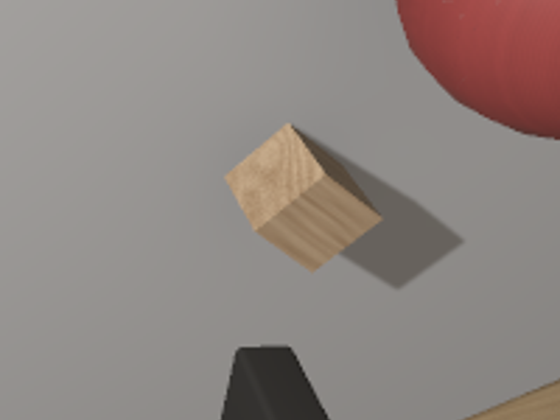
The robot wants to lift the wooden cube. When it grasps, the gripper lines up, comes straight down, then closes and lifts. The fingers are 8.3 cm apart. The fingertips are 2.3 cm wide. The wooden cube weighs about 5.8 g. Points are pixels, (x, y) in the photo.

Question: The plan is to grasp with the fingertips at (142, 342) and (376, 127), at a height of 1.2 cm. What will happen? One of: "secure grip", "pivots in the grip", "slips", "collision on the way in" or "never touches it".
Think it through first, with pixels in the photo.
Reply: Way in: clear.
The fingers overlap it by 0.9 cm from their tips.
Width at the pads: 2.0 cm
Once gripped, the pads press on it head-on.
Weight: about 5.8 g
Center of mass: (300, 196), 0.2 cm horizontally from the middle of where it's gripped
The pads can hold that.
Answer: secure grip
